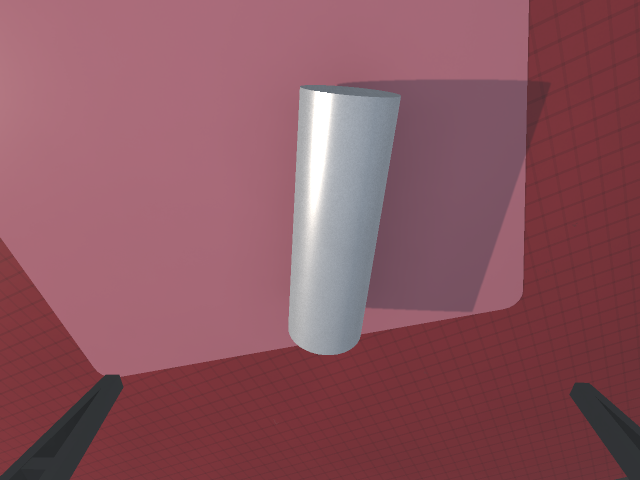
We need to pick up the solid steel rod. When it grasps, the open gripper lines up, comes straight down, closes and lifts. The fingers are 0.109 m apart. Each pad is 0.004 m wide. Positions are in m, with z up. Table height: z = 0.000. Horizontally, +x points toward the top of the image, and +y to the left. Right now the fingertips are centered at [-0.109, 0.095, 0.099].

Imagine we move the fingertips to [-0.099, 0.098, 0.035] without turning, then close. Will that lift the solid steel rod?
No

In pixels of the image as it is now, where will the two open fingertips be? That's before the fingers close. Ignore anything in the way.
[191, 229] and [473, 234]

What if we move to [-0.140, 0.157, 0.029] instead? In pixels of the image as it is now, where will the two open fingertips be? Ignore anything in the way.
[80, 306] and [320, 311]
